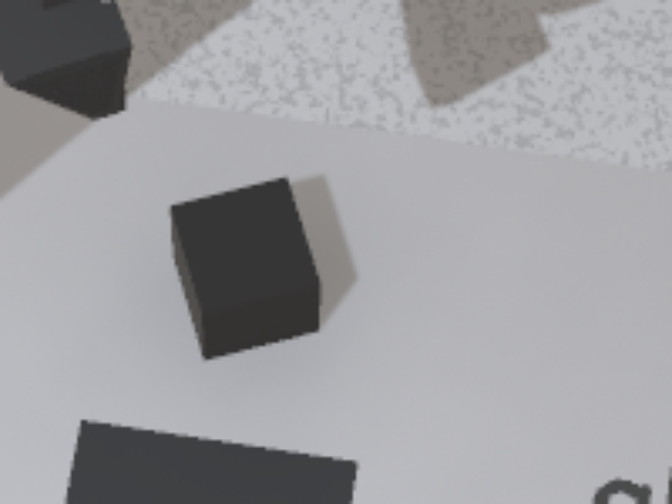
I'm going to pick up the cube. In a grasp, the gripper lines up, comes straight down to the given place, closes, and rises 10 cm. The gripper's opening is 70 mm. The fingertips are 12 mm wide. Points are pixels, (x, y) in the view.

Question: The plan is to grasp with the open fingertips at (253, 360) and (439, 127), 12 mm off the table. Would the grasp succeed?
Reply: No
